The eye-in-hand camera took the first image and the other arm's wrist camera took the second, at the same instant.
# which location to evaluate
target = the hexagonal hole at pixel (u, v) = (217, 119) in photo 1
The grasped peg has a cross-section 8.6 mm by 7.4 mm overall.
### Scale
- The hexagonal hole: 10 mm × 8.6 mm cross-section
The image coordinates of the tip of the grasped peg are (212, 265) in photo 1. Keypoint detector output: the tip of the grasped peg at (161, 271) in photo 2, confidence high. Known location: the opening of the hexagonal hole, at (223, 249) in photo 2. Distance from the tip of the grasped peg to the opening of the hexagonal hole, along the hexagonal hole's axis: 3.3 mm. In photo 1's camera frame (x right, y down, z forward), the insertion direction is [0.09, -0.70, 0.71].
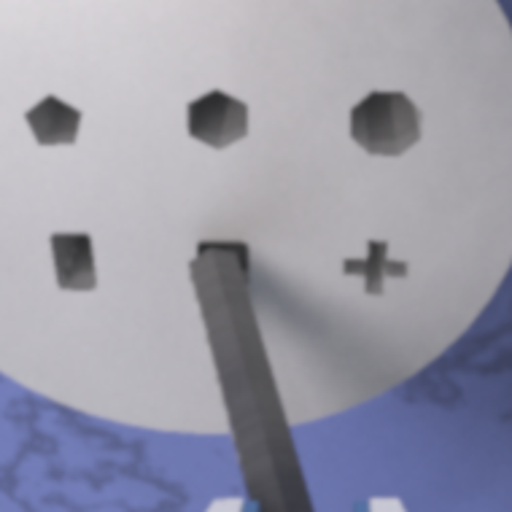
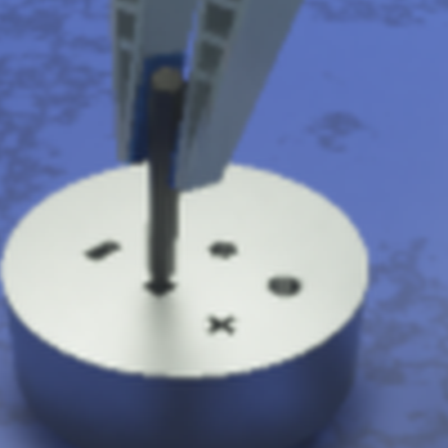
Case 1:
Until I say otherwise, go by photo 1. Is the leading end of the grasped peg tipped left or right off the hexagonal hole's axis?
left
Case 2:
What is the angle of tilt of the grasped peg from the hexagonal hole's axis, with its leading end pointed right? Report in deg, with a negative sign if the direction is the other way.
-18
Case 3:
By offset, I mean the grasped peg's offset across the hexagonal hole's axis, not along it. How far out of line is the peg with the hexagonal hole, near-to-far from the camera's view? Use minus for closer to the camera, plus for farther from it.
+23 mm
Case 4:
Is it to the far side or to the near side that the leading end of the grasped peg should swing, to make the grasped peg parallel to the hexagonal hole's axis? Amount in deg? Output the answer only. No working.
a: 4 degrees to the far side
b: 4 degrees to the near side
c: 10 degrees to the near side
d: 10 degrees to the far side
d
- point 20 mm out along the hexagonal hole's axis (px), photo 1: (203, 186)
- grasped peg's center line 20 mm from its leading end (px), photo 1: (240, 365)
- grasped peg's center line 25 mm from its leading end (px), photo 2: (162, 219)
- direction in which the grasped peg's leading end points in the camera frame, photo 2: [-0.06, 0.38, 0.92]
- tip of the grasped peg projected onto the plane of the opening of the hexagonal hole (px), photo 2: (161, 281)
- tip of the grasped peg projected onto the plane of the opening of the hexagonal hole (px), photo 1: (214, 253)
